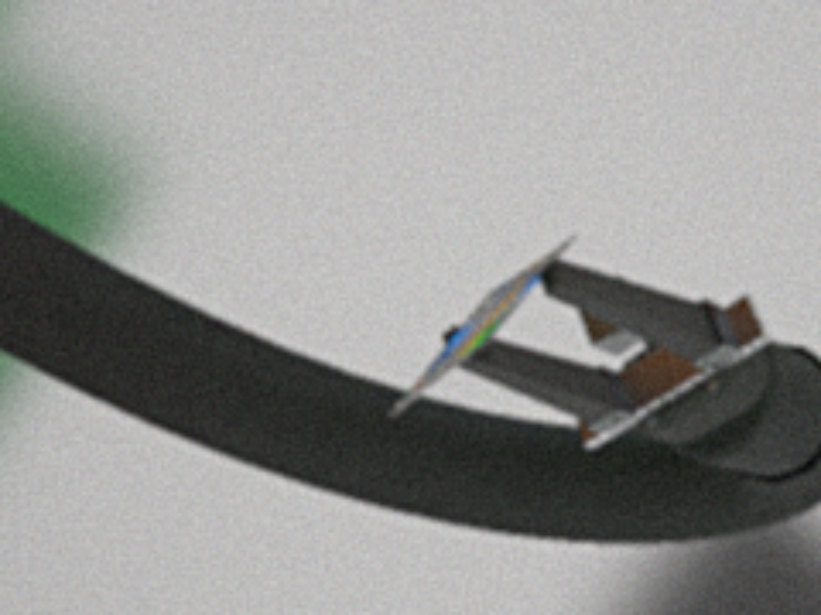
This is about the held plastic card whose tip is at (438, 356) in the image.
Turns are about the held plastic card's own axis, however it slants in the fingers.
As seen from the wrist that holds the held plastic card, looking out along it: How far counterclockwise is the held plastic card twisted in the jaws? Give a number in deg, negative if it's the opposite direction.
-14
